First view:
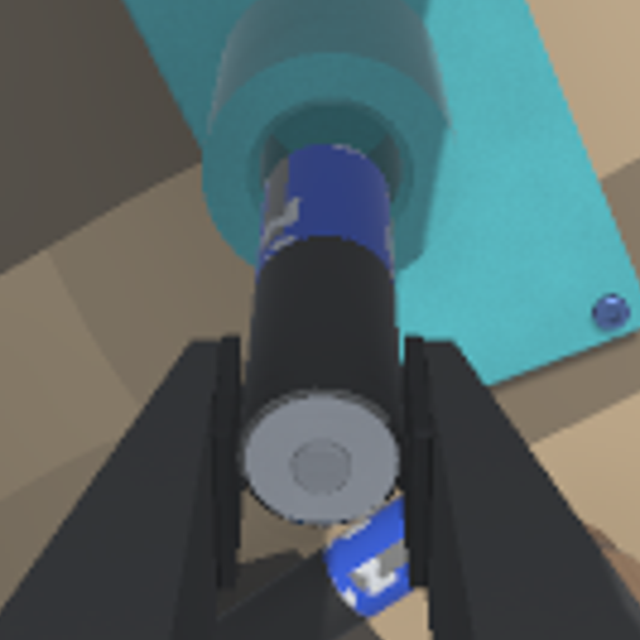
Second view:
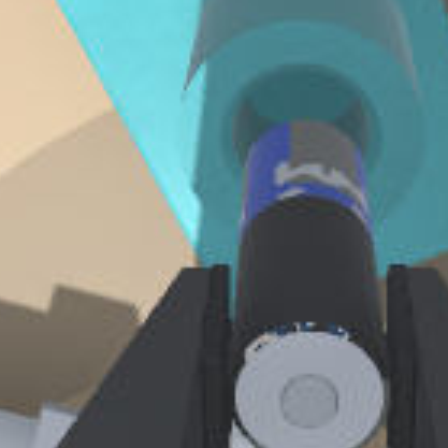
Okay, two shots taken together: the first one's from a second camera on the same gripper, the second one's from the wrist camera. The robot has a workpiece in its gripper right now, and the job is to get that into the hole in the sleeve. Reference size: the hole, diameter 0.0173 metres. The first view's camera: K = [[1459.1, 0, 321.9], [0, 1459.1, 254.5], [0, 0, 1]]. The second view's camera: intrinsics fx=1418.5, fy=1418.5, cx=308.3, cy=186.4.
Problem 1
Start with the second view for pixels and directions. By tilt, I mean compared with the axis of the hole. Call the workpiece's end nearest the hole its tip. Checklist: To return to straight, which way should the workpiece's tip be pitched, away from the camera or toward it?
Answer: The tip should be pitched 2° toward the camera.

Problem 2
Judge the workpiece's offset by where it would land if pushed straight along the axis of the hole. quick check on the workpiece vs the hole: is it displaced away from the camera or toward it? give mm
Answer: away from the camera, 0.9 mm

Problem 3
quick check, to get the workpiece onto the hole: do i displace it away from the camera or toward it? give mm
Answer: toward the camera, 0.9 mm
